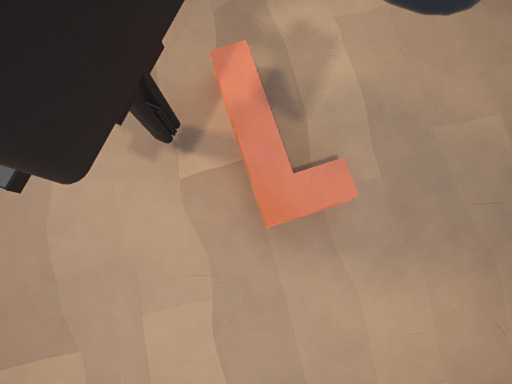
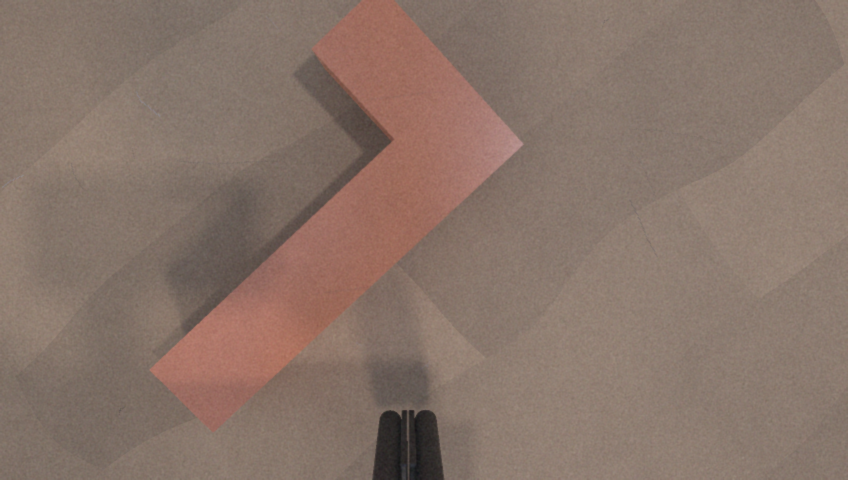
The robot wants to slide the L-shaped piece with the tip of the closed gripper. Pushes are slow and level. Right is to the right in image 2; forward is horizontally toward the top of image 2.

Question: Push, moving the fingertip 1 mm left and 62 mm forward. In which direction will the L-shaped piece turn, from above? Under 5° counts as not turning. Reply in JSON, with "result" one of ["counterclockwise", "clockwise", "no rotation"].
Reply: {"result": "counterclockwise"}

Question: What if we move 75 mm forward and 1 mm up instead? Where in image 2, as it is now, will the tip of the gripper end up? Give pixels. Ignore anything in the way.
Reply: [407, 152]

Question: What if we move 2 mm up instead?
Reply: [408, 432]
